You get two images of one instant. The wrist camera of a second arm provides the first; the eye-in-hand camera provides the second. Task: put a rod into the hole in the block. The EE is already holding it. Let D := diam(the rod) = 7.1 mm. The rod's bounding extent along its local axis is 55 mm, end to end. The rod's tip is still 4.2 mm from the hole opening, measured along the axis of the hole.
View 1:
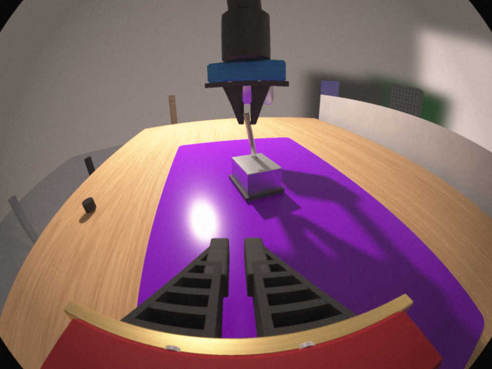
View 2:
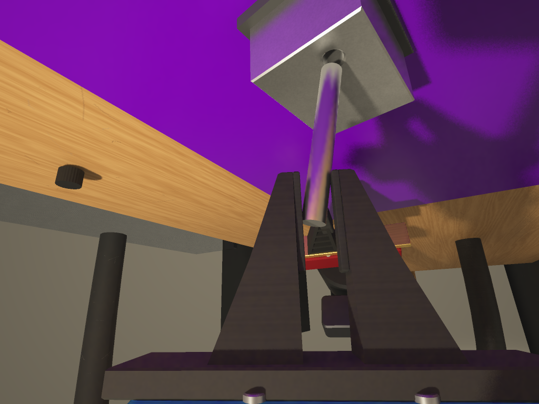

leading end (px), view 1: (254, 154)
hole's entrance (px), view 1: (254, 156)
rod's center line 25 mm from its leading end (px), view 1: (250, 135)
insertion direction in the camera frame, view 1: [0.01, 0.87, 0.50]
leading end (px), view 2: (331, 70)
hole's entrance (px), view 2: (333, 59)
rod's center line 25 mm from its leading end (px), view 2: (324, 133)
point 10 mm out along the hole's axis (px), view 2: (336, 83)
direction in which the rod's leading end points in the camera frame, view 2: [0.17, -0.93, 0.32]
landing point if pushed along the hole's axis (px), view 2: (330, 61)
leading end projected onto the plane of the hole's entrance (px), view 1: (254, 157)
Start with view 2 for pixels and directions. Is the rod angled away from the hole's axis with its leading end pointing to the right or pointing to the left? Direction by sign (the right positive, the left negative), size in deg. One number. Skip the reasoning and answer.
+11
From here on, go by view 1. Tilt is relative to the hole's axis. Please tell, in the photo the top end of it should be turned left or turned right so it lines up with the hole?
right
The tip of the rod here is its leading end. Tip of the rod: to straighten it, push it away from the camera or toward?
Away
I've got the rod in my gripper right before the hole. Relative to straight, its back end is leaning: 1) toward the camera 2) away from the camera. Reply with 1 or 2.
2
